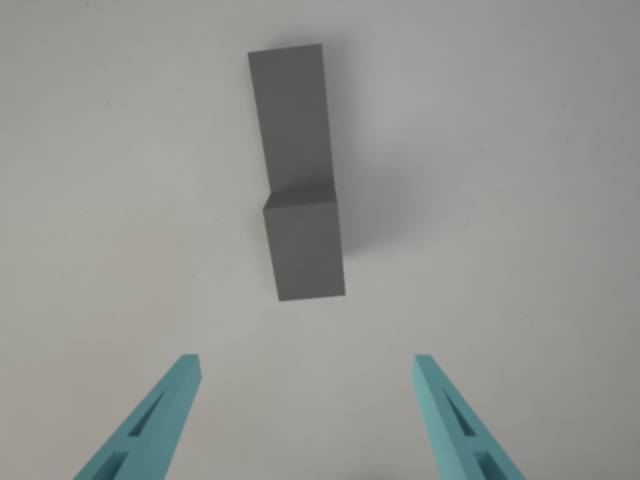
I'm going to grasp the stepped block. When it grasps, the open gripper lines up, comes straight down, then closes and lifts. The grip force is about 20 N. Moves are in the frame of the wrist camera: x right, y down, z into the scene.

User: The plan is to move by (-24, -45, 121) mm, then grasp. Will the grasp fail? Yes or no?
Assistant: Yes

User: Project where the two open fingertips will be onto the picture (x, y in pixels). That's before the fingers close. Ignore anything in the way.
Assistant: (229, 226) and (324, 226)

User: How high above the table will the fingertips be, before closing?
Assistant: 23 mm

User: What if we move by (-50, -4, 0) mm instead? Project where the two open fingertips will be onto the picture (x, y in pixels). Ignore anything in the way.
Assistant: (24, 353) and (237, 353)

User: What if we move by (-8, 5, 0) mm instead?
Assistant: (172, 383) and (385, 383)

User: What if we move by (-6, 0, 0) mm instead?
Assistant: (180, 366) and (392, 366)
